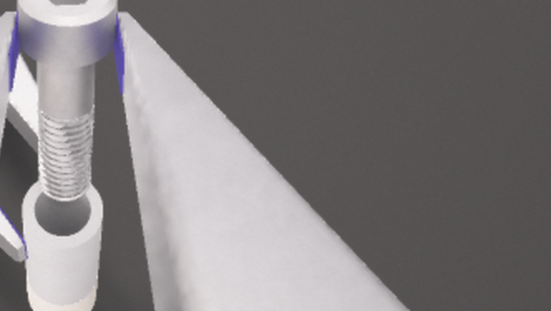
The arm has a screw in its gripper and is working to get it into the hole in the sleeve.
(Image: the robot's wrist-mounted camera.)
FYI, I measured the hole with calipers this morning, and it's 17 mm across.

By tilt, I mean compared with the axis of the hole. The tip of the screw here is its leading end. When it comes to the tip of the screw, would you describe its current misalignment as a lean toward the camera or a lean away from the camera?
Toward
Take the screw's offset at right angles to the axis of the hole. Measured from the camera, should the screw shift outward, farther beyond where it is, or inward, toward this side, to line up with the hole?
Inward
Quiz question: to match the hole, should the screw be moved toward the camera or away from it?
Toward it
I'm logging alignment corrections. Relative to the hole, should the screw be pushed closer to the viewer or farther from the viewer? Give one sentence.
It should be pushed closer to the viewer.
